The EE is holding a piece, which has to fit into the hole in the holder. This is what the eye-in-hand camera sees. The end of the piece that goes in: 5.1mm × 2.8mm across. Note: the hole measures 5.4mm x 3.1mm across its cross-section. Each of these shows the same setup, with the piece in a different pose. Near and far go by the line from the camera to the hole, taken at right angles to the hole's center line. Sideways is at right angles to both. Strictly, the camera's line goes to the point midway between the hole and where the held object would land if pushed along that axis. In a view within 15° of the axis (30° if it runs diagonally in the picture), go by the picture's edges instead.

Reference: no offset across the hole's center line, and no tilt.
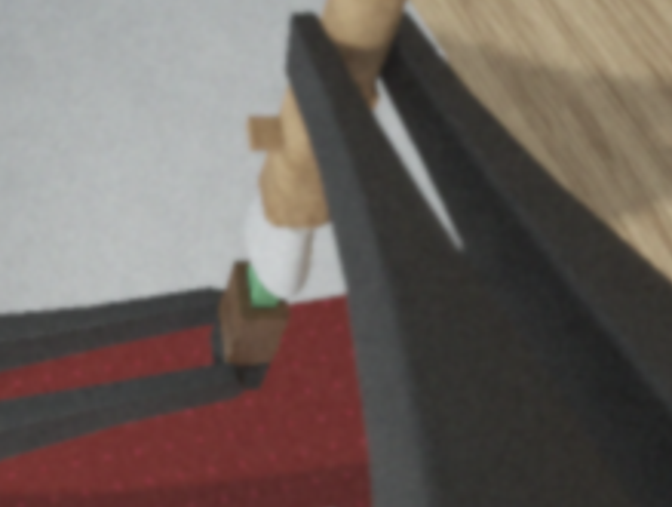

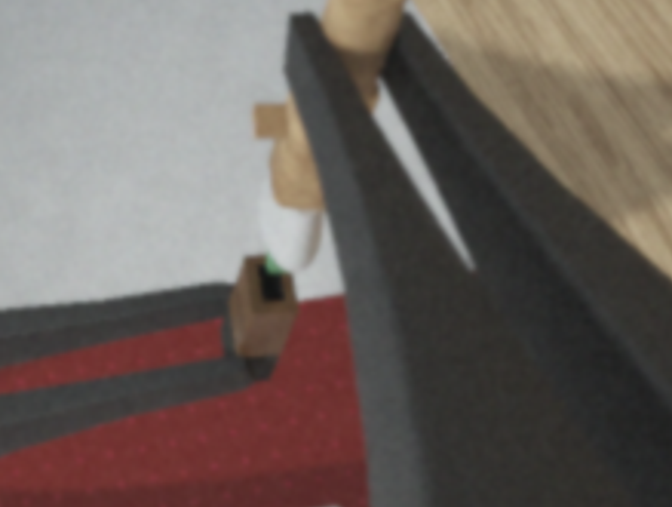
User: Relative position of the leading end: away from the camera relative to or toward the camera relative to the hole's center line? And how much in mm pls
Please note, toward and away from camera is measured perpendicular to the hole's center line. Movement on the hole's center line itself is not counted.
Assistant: 1.9 mm away

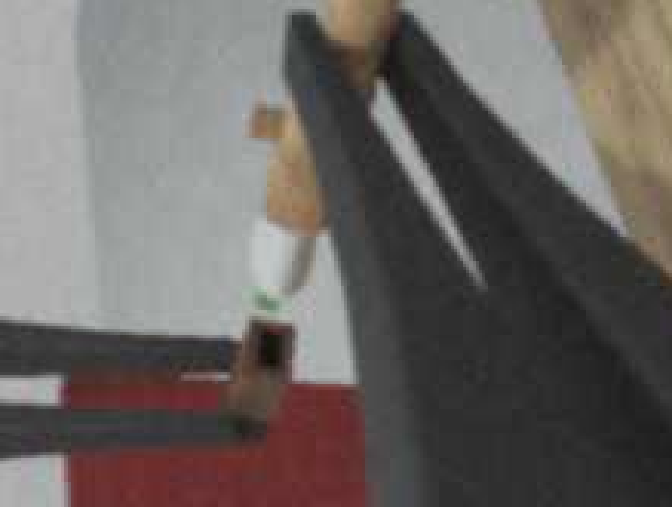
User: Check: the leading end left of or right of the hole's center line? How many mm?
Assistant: 2.8 mm left
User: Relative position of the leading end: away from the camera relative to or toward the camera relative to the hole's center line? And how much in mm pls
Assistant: 1.6 mm away

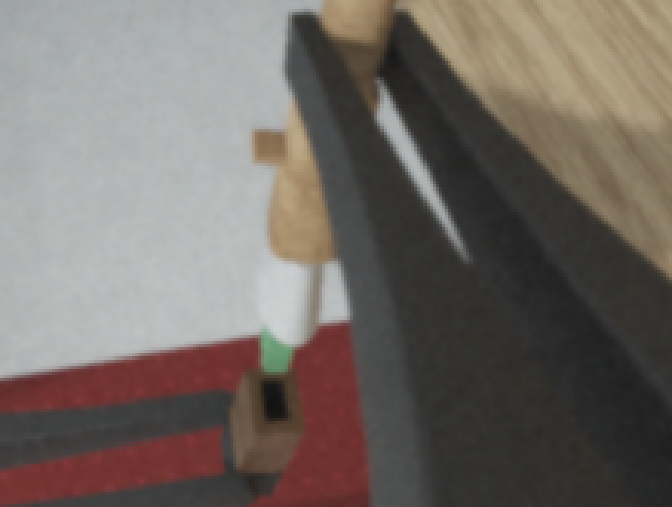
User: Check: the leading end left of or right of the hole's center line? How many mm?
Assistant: 2.3 mm left
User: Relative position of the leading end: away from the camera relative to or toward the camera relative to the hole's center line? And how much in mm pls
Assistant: 4.4 mm away

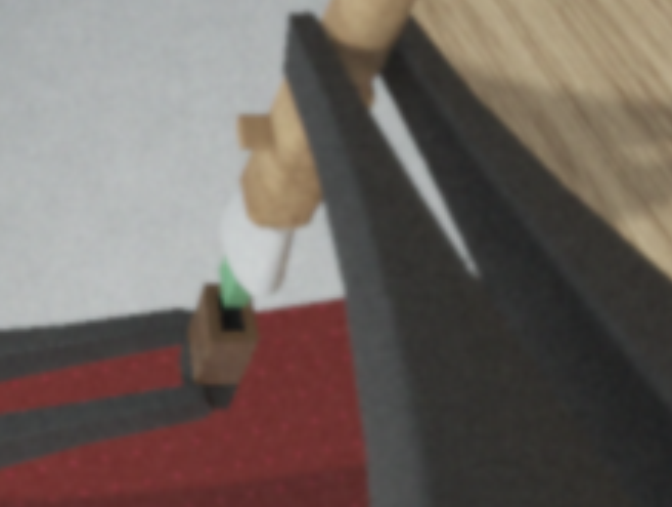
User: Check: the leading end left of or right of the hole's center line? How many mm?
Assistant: 0.9 mm left
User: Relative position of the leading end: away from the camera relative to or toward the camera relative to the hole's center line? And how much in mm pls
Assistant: 1.4 mm away

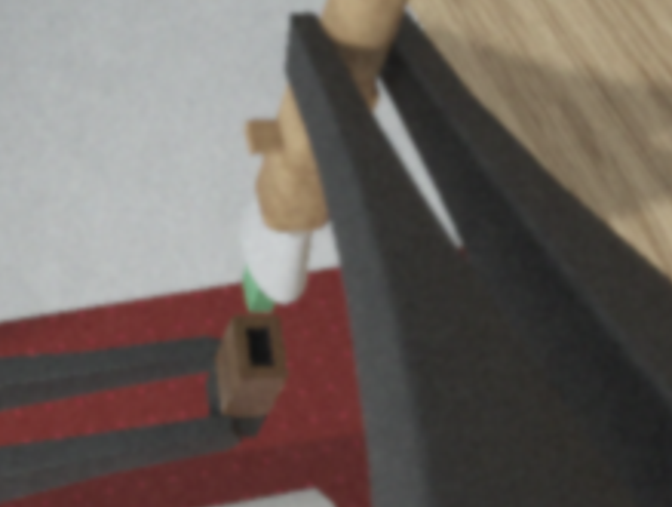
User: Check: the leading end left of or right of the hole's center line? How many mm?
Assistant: 3.0 mm left
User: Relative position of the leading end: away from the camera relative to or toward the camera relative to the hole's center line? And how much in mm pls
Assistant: 5.1 mm away

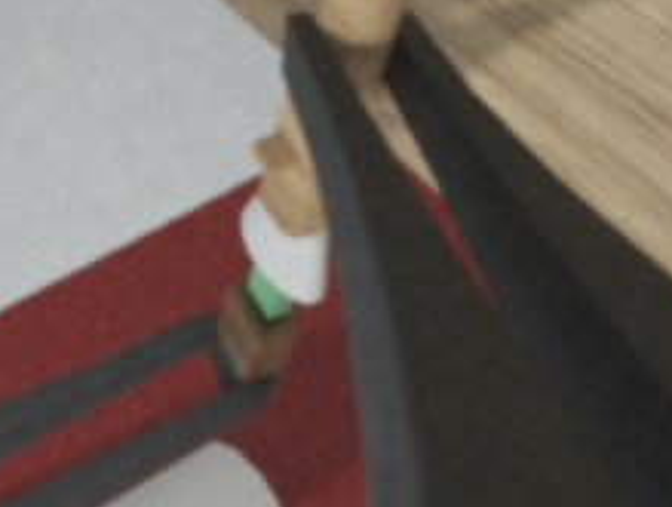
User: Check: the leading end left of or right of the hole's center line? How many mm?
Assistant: 0.0 mm
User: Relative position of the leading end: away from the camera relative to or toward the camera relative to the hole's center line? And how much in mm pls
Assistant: 0.0 mm

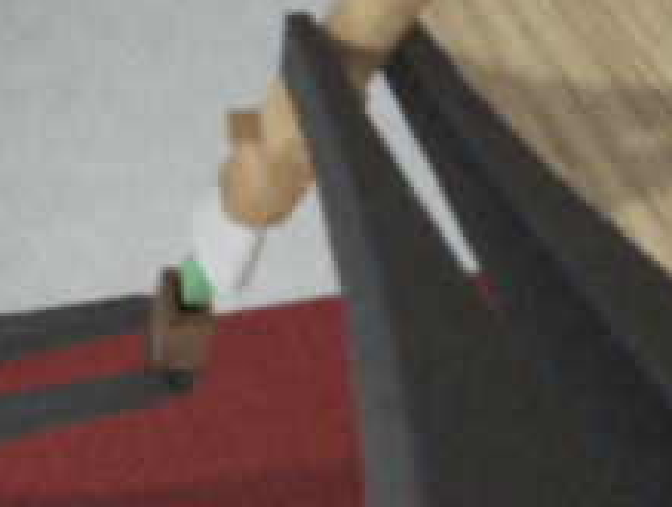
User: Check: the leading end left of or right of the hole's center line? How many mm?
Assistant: 0.3 mm right
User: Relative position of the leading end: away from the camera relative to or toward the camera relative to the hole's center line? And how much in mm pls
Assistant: 1.1 mm toward
